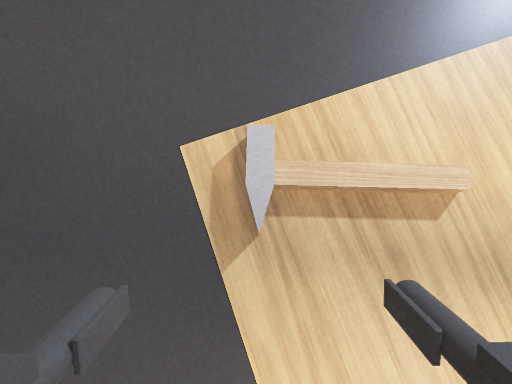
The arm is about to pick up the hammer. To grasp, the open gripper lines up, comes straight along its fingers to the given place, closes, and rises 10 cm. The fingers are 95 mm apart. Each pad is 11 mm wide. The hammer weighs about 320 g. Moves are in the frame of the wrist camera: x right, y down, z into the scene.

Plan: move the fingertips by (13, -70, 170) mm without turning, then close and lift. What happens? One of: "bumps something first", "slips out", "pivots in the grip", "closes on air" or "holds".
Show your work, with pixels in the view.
Open fingertips: (216, 156) and (326, 153)
Their height above the table: 8 mm
Way in: clear.
The fingers overlap it by 18 mm from their tips.
Width at the pads: 24 mm
Once gripped, the pads press on it about 5° from head-on.
Weight: about 320 g
Center of mass: (271, 171)
The pads can hold that.
Answer: holds
